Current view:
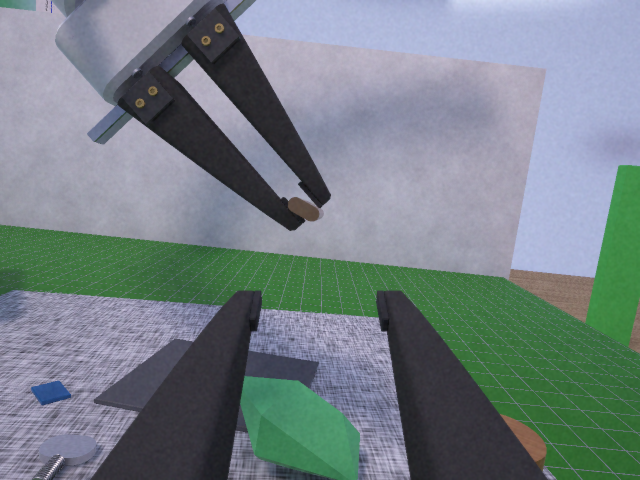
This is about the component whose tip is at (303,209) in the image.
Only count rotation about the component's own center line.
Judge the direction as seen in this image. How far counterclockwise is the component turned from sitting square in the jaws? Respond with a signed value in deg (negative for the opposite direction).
19
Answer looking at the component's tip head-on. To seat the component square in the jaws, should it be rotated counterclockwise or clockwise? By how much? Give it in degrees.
19° clockwise
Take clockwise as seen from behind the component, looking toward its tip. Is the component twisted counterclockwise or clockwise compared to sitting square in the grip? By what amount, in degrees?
19° clockwise
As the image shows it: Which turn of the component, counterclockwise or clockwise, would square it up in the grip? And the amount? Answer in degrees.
19° clockwise
